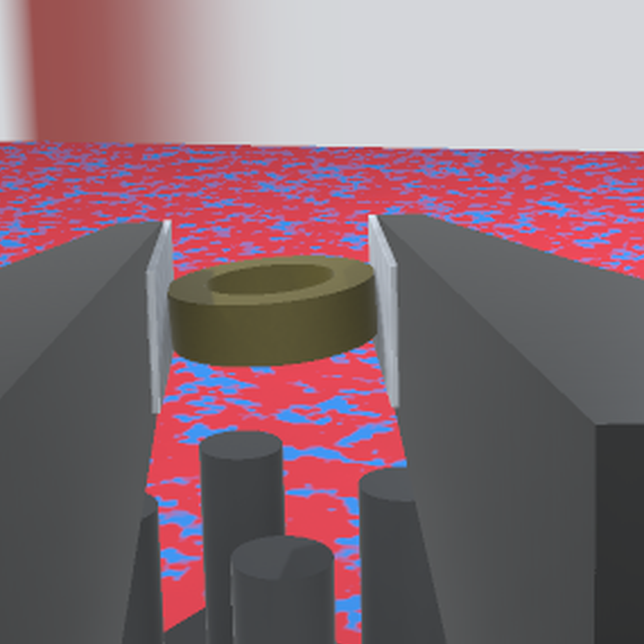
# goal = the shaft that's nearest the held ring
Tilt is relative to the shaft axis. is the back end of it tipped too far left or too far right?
left
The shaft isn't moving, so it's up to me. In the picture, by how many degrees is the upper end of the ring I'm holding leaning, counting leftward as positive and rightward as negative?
4°
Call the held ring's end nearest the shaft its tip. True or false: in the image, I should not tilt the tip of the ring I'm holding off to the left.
False
